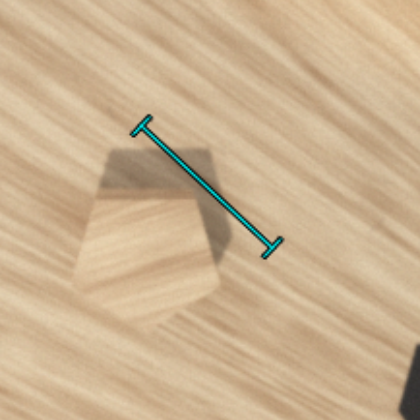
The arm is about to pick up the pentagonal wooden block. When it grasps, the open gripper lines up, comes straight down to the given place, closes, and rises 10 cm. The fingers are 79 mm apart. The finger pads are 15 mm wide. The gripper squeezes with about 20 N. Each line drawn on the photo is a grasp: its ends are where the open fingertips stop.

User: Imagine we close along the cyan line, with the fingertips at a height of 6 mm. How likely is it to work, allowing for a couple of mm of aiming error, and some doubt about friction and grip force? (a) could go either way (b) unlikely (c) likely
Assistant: b
